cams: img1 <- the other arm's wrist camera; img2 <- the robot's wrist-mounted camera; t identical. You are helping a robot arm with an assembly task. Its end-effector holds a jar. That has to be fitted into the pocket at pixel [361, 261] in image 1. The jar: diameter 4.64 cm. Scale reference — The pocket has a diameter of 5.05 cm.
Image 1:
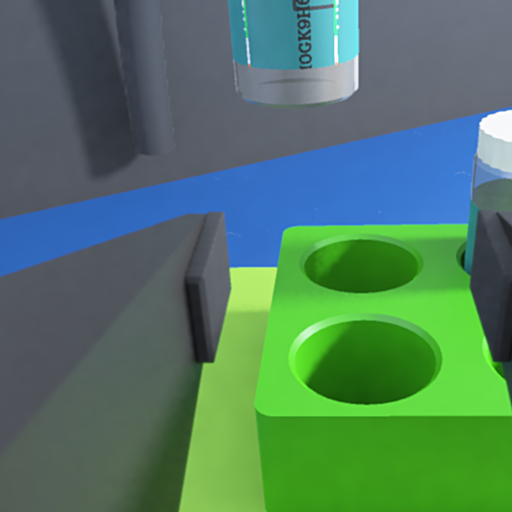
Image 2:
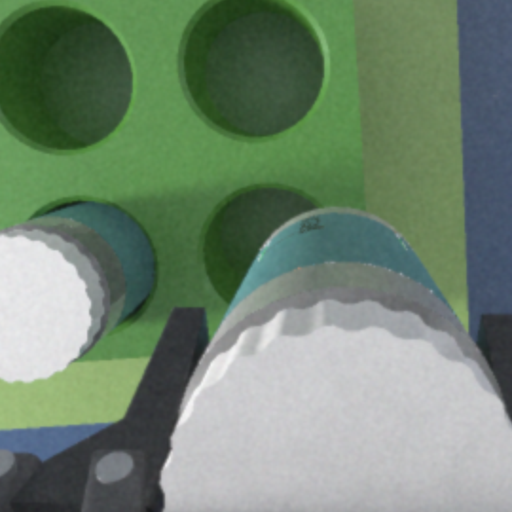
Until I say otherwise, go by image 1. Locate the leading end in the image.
(297, 92)

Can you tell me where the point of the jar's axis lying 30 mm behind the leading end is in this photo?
(293, 8)

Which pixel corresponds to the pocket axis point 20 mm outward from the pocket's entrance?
(361, 220)

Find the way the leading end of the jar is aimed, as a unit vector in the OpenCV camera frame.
[0.03, 0.86, 0.52]

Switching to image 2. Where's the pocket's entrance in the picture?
(270, 255)

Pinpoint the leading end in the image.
(336, 292)

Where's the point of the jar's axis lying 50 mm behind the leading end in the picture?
(339, 352)

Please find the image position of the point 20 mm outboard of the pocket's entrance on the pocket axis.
(265, 266)

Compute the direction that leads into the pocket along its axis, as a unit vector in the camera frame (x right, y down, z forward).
[-0.02, -0.17, 0.98]

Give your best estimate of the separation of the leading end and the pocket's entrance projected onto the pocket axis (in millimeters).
75.7 mm

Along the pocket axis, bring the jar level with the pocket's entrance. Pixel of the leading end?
(334, 244)

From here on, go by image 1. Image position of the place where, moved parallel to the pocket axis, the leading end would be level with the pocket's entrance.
(305, 264)

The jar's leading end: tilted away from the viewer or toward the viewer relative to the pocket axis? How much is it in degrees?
0 degrees

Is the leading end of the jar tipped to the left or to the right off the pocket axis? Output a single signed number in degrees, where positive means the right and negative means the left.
0

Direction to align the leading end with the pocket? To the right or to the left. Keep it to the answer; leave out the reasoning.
right

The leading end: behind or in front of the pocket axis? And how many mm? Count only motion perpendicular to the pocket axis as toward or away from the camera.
in front, 2.1 mm

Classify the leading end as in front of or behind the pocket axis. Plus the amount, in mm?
in front, 2.1 mm

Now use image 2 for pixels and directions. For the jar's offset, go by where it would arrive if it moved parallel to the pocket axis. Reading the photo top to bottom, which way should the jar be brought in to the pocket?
Toward the bottom

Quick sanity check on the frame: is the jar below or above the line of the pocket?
Above
